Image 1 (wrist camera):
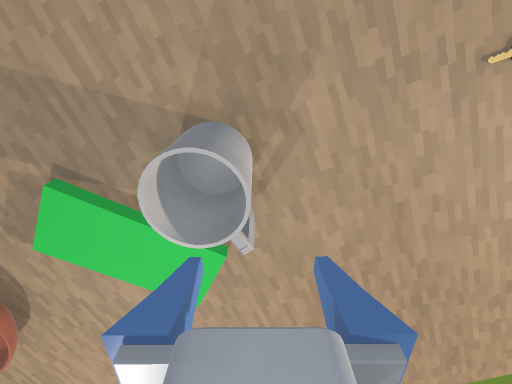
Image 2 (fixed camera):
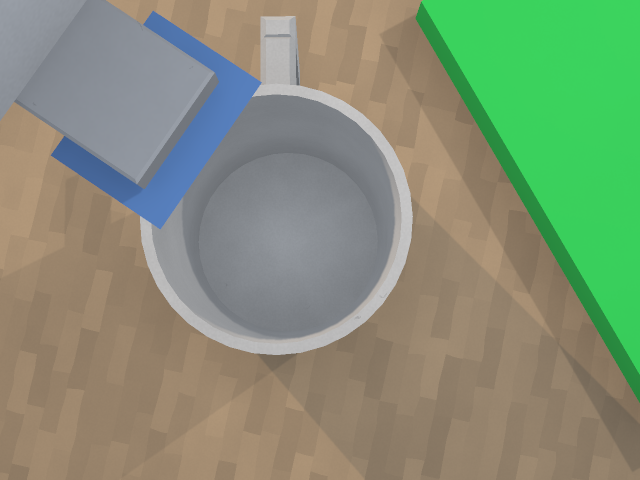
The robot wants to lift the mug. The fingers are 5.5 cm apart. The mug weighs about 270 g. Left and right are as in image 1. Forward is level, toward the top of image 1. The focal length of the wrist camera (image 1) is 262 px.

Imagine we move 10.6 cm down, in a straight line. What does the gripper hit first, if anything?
Nothing

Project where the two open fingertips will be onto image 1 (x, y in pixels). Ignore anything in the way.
[225, 181] and [289, 180]

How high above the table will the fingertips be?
7.1 cm

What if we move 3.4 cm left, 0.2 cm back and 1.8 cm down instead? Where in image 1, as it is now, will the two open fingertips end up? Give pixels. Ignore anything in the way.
[147, 244] and [245, 243]

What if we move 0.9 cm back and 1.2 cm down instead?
[208, 262] and [308, 261]
